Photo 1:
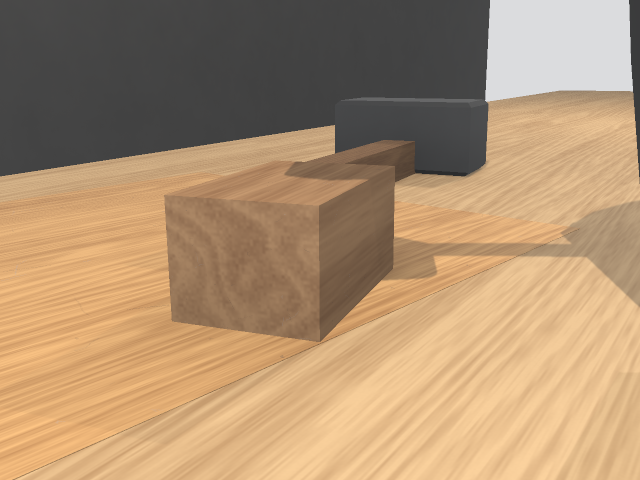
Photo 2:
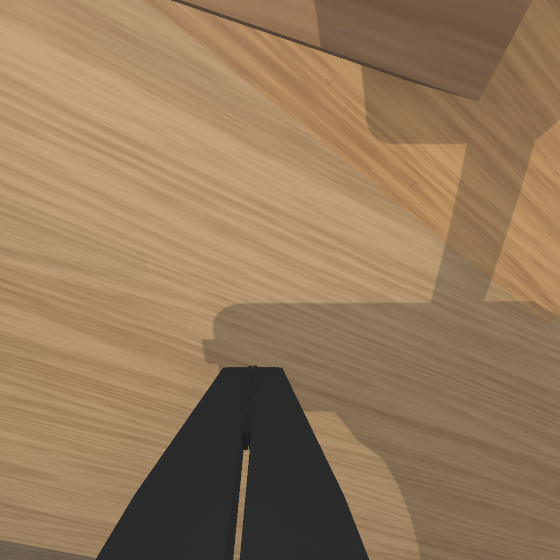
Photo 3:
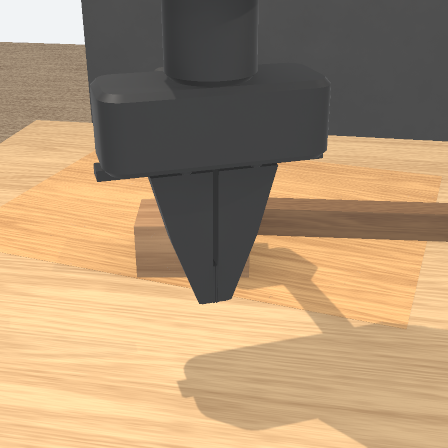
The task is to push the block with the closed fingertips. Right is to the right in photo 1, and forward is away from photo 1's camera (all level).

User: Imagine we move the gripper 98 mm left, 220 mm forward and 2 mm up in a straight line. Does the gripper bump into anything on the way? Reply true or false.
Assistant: false
